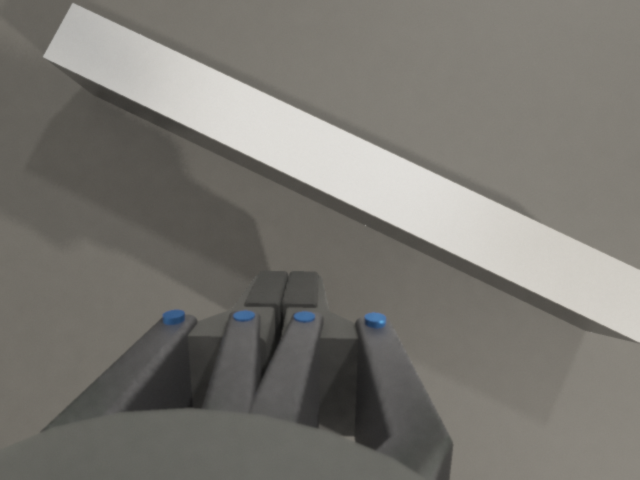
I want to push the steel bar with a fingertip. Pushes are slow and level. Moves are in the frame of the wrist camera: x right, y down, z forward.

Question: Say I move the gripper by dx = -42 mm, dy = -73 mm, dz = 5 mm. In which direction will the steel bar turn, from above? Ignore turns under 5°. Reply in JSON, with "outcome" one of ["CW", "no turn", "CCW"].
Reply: {"outcome": "CW"}

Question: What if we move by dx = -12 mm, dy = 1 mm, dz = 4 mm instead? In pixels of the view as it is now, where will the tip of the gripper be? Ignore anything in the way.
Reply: (253, 313)

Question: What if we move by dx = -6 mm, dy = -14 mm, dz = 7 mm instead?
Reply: (273, 263)

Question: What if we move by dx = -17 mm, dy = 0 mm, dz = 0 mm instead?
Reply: (235, 311)

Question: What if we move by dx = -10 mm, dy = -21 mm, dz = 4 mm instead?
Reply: (258, 243)

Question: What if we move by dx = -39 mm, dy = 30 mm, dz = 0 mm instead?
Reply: (163, 410)
